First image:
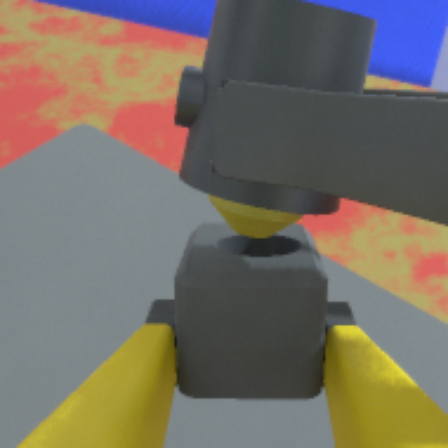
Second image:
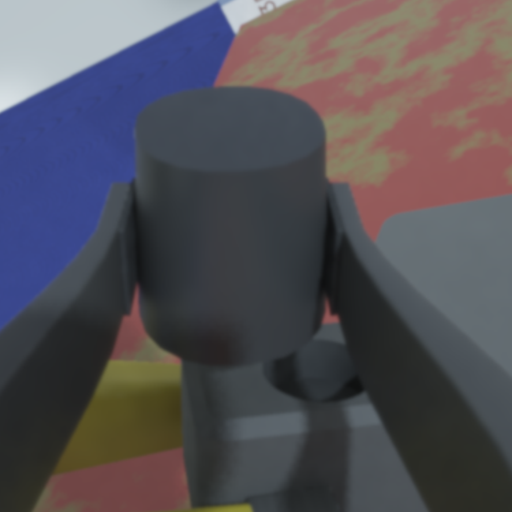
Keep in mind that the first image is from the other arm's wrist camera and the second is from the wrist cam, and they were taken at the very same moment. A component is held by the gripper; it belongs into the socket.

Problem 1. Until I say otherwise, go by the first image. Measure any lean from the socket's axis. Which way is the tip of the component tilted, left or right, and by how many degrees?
Left, 11 degrees
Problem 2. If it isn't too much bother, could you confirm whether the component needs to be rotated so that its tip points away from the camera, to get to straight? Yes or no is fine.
No
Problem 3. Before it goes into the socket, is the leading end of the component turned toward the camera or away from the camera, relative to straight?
away
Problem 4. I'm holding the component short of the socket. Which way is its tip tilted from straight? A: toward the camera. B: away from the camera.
B
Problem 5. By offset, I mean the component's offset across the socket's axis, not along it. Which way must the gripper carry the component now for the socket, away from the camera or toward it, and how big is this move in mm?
Away from the camera, 15.9 mm.
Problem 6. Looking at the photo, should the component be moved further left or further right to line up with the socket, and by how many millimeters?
Further right, 1.9 mm
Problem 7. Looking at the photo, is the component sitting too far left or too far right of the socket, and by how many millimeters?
Too far left, 1.9 mm
